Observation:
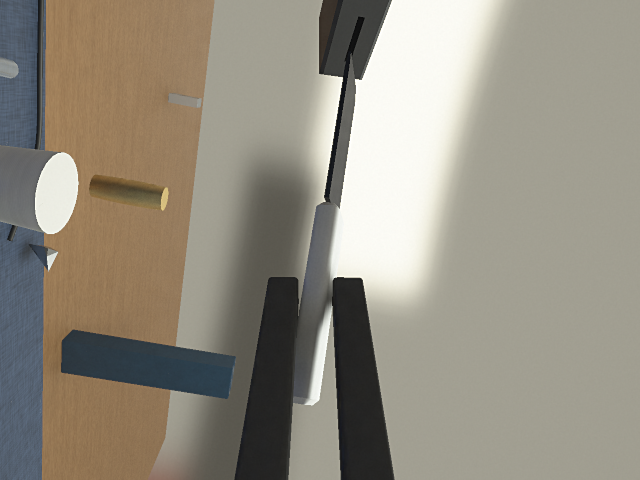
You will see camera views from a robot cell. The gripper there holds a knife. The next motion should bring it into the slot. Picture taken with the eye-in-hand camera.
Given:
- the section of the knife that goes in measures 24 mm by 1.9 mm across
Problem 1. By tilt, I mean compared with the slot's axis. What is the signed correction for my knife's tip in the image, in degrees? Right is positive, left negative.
-8.9°
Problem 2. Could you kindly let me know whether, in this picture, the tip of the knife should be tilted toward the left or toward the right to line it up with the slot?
The tip should be tilted toward the left.
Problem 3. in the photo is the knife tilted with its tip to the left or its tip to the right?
right
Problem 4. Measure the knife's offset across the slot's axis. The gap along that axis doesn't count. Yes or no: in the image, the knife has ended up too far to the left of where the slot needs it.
Yes
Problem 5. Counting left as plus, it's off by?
1.1 mm
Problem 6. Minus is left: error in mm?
-1.1 mm
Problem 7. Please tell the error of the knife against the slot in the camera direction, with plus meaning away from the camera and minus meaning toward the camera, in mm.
-1.6 mm
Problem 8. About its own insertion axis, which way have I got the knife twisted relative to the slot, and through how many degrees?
Counterclockwise, through 19.9 degrees.
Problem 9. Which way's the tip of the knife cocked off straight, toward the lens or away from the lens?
Toward
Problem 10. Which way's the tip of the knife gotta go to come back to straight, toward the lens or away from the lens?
Away
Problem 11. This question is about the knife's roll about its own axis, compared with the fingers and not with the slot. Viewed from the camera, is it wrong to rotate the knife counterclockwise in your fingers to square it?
Yes
